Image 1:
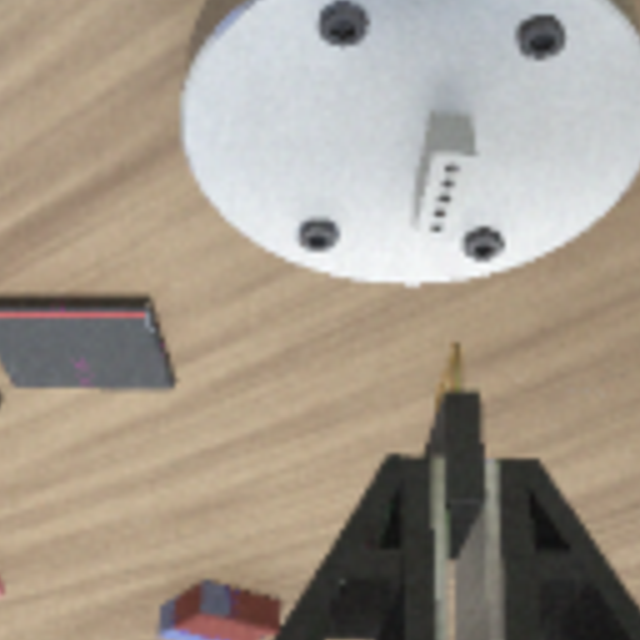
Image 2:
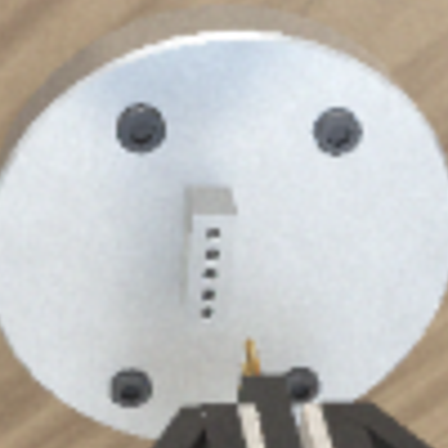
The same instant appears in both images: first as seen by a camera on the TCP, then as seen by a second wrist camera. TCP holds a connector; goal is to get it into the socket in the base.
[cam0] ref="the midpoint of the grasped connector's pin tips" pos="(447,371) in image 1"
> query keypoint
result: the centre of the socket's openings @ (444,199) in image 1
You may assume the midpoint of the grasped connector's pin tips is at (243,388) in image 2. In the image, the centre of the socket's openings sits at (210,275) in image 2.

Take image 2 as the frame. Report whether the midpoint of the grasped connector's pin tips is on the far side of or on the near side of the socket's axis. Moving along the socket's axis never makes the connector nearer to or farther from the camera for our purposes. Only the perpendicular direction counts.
Near side
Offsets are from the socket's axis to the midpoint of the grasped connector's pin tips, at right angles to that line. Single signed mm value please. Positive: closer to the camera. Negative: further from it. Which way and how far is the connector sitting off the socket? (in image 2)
1.8
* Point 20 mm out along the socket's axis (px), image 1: (453,348)
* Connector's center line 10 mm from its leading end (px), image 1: (450,457)
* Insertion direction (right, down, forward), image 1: [0.09, -0.69, 0.72]
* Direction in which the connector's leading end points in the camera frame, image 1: [0.09, -0.69, 0.72]
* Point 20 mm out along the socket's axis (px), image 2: (234,394)
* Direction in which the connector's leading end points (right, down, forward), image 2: [0.00, -0.53, 0.85]
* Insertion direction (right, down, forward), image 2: [0.00, -0.53, 0.85]
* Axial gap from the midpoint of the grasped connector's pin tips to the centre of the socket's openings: 21.5 mm
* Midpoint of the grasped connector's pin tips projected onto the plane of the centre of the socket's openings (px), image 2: (215,259)
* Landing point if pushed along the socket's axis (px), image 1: (438,210)
